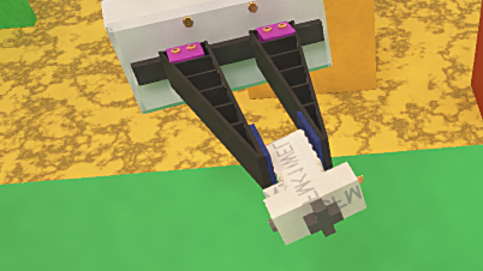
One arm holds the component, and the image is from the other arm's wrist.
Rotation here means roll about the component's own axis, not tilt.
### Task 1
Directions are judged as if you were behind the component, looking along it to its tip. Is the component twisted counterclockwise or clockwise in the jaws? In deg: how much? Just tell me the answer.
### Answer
Clockwise, 10 deg

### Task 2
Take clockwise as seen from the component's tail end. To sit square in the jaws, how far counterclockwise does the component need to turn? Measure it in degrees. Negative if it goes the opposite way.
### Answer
10
